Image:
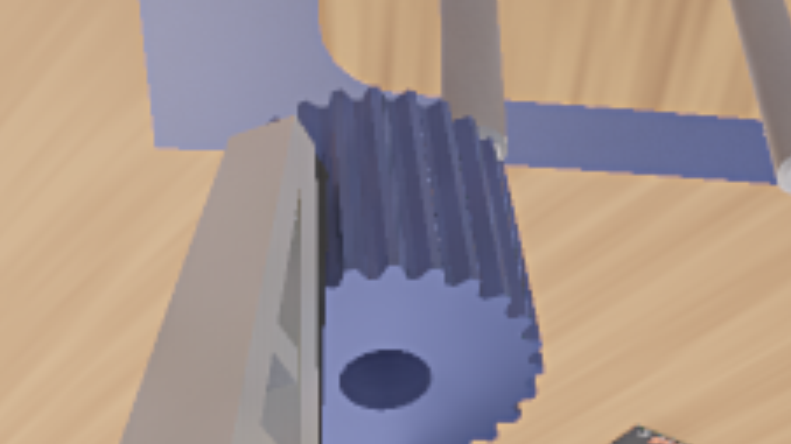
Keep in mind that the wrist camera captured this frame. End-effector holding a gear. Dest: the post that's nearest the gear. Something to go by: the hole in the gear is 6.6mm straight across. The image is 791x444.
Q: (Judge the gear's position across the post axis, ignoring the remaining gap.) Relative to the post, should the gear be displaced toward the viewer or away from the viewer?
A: Away from the viewer
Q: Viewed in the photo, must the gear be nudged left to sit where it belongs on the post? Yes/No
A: No
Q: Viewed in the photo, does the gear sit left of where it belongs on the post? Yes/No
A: Yes
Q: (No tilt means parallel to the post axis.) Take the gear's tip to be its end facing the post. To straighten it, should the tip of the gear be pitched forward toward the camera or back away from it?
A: The tip should be pitched forward toward the camera.
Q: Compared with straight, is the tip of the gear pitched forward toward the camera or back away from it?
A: The tip is pitched back away from the camera.
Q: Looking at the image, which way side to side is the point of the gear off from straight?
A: Left
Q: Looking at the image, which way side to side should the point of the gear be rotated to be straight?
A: Right
